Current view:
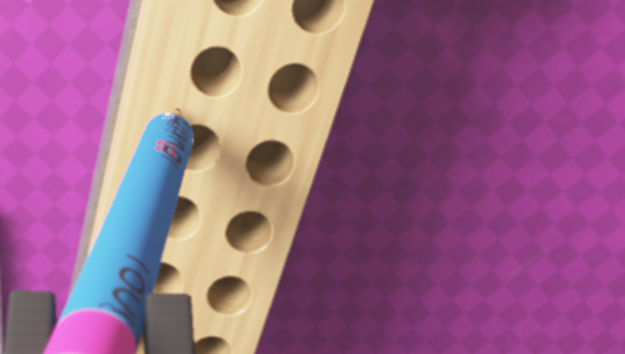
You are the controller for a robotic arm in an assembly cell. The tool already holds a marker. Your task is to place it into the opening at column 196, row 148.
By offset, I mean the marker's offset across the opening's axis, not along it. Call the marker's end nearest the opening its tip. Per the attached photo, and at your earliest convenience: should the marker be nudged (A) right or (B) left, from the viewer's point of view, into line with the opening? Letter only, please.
A

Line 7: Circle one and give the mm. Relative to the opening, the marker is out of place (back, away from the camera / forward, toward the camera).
Forward, toward the camera, 11.7 mm

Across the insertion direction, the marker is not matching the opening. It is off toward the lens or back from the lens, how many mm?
Toward the lens, 11.7 mm.

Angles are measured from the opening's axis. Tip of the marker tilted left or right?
Right

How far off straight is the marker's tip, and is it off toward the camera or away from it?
2°, away from the camera

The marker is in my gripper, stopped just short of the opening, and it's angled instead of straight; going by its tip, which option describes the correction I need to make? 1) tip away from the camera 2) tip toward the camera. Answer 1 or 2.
2

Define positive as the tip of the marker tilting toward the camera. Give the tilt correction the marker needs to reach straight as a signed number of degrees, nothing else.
2
